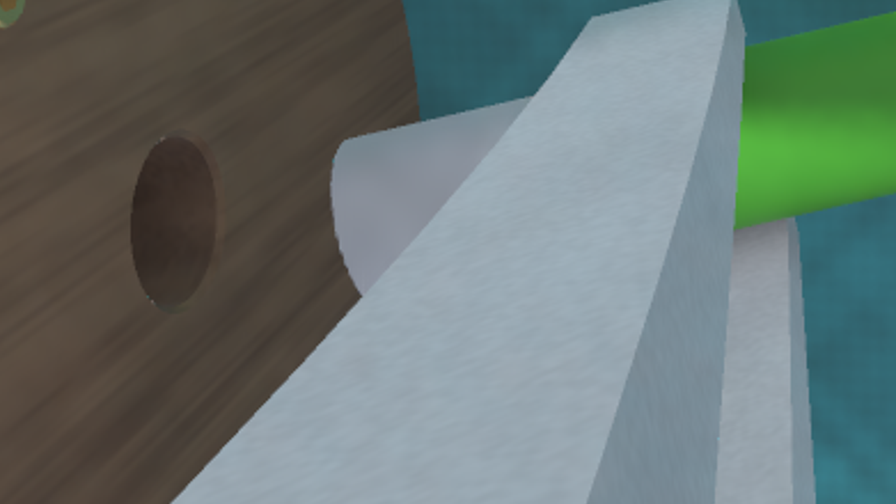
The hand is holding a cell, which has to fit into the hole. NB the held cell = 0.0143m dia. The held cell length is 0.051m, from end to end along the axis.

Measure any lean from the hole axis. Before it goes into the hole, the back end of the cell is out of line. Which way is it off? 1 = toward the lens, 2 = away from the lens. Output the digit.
2
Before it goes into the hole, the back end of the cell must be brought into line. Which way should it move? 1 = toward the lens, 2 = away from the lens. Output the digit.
1
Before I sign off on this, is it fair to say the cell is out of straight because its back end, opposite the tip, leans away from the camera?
Yes
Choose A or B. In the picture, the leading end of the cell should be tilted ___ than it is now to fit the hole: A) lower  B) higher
B
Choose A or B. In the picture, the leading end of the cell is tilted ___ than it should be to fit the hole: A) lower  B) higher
A
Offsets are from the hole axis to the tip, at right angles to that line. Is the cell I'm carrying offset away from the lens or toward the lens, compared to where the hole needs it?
It's offset toward the lens.
